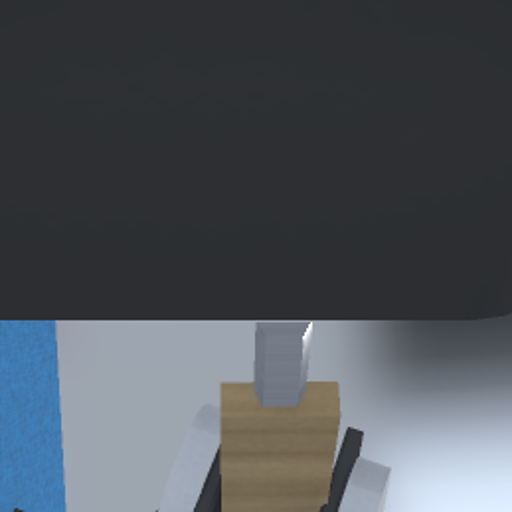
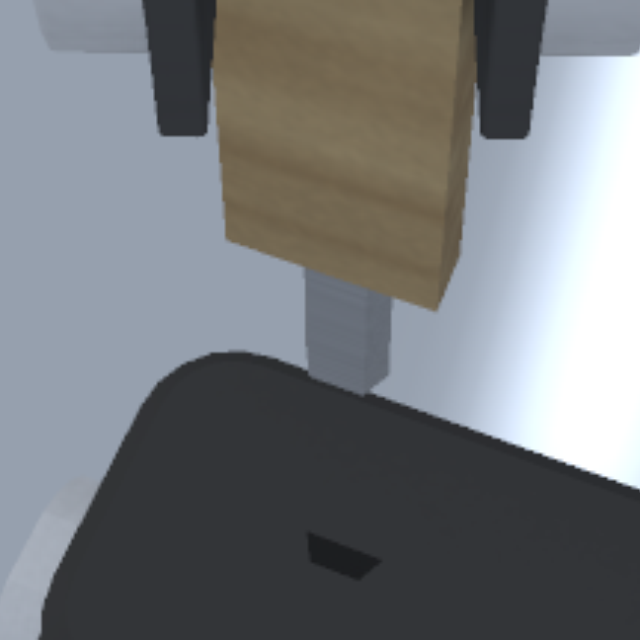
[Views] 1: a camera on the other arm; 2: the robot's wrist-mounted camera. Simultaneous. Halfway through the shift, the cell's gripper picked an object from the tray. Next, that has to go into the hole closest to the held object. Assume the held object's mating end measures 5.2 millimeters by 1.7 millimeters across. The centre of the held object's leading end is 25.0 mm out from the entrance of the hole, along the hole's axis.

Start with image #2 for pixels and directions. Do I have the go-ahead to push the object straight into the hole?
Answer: Yes. It's lined up and straight, so push it straight in.
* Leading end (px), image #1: [284, 329]
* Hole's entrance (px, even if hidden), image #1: [297, 158]
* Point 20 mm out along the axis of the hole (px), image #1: [286, 300]
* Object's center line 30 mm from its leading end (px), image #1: [275, 471]
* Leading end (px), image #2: [341, 374]
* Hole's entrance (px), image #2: [339, 558]
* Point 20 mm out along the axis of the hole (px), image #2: [342, 416]
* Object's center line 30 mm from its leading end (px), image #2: [344, 45]
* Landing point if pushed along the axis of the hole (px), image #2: [338, 558]
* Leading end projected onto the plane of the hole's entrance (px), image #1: [298, 158]

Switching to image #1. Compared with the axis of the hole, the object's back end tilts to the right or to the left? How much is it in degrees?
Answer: 0°
